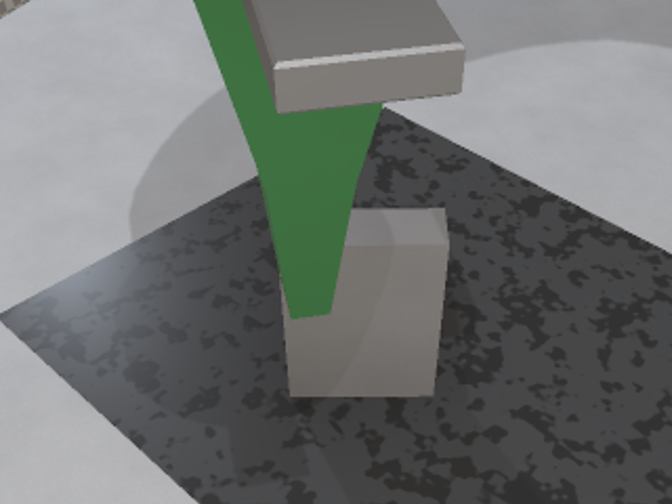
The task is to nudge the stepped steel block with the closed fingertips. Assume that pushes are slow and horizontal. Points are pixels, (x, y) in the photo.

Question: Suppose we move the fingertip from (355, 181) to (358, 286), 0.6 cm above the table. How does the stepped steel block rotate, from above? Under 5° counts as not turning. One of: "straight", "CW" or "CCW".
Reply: straight
